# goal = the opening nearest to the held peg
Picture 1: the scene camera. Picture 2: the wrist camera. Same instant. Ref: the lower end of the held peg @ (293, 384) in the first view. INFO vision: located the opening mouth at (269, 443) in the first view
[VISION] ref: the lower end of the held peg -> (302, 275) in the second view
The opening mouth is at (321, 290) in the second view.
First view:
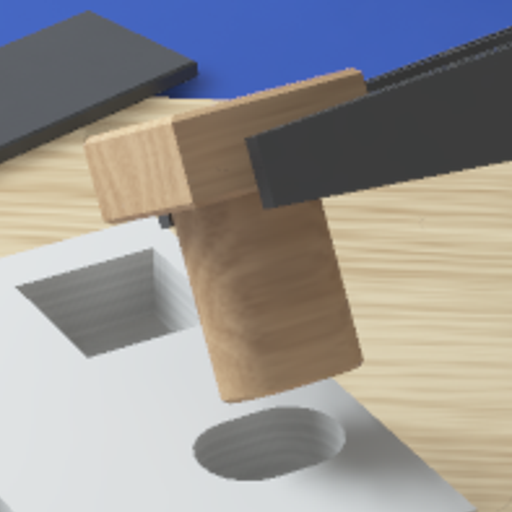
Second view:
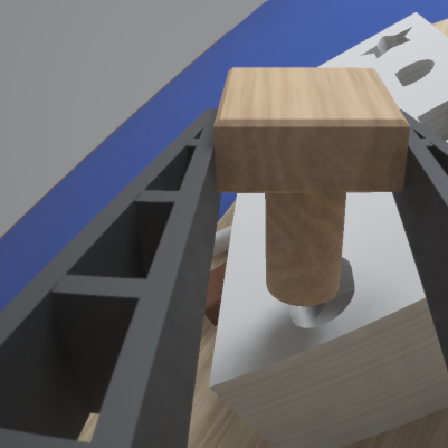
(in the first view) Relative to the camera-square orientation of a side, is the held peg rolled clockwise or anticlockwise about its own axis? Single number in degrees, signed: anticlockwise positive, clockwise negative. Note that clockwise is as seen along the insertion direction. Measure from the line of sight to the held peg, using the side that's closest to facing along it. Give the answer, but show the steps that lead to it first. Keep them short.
Across its tip, its midline runs from (232, 403) to (353, 365)
Square to the camera, that would run from (225, 402) to (362, 366)
So it's rolled about 26° anticlockwise
Final answer: 26
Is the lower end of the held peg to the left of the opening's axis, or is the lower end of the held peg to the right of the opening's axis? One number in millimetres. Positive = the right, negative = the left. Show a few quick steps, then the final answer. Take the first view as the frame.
Tip at (293, 384), opening at (269, 443)
Gap along the axis ≈ 9.9 mm
Pushed straight in, it lands at (293, 436)
Its miss has a component of 24.4 px to the right
Scale that way ≈ 6.22 px/mm
Offset = 24.4 / 6.22 = 3.9 mm
Final answer: 3.9
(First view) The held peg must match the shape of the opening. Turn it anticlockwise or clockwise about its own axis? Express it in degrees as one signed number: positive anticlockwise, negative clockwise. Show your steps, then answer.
Across its tip, its midline runs from (232, 403) to (353, 365)
Matched to the opening, that would run from (232, 403) to (354, 365)
So it's rolled about 1° anticlockwise
Final answer: -1
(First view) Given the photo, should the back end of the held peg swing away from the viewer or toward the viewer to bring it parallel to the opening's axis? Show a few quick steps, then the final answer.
If it were straight, the held peg would be seen about 58° from end-on
It's seen about 85° from end-on
Its back end leans 85 - 58 = 27° away from the viewer, so its tip points toward the viewer
Final answer: Toward
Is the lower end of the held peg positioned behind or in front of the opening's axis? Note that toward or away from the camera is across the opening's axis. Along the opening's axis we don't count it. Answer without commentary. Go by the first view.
Behind
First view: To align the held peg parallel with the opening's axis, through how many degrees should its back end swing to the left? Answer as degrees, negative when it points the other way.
-15
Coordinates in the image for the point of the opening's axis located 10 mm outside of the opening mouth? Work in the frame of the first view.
(269, 390)
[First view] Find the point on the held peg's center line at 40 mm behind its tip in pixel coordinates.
(229, 141)
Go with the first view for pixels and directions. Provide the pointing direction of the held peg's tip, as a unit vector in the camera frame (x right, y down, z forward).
[0.25, 0.96, 0.07]
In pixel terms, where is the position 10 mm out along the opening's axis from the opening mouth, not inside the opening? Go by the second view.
(301, 263)
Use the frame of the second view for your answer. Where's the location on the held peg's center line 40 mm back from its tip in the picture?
(306, 119)
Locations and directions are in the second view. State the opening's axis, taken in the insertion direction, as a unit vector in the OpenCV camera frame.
[0.52, 0.79, 0.32]
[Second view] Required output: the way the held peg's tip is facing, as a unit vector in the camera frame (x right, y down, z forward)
[0.00, 0.92, 0.39]
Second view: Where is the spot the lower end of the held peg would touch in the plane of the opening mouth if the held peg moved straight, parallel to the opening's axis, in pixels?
(321, 302)
